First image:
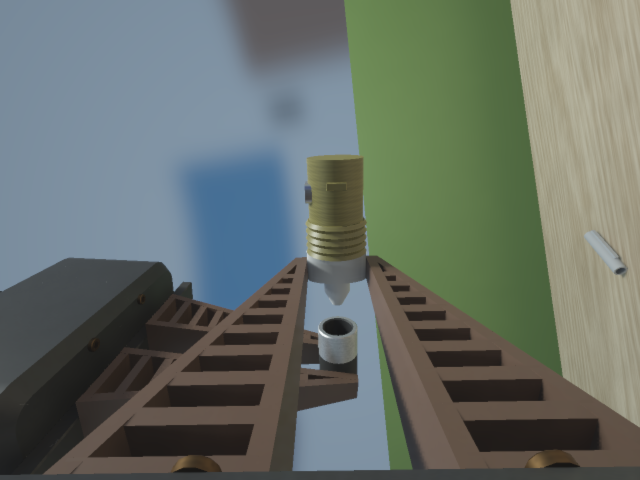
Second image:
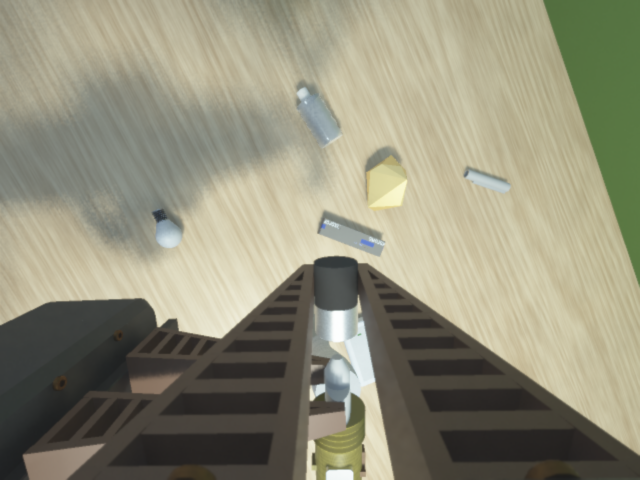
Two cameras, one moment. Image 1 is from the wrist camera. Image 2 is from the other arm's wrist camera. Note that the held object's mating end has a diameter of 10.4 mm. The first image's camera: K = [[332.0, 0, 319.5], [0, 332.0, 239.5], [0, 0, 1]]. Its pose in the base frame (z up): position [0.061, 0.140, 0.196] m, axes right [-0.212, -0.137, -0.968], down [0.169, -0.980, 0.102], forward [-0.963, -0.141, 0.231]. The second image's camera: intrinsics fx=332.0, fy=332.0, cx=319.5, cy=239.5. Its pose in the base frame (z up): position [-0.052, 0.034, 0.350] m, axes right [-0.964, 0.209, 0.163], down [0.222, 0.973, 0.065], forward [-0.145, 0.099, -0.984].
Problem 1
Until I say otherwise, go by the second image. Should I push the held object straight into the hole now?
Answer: Yes. It's lined up and straight, so push it straight in.
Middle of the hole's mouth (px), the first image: [337, 326]
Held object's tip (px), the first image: [337, 302]
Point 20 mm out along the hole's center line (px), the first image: [337, 283]
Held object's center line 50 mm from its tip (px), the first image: [335, 180]
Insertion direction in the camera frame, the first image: [0.03, 0.94, 0.33]
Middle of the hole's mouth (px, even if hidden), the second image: [336, 331]
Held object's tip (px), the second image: [337, 357]
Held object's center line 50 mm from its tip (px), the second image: [338, 461]
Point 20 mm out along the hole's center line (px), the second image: [337, 376]
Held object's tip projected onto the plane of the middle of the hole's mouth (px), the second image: [336, 331]
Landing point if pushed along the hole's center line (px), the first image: [337, 326]

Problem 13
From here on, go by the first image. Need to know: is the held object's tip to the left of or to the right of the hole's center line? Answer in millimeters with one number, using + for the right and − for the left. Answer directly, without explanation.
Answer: 0.0
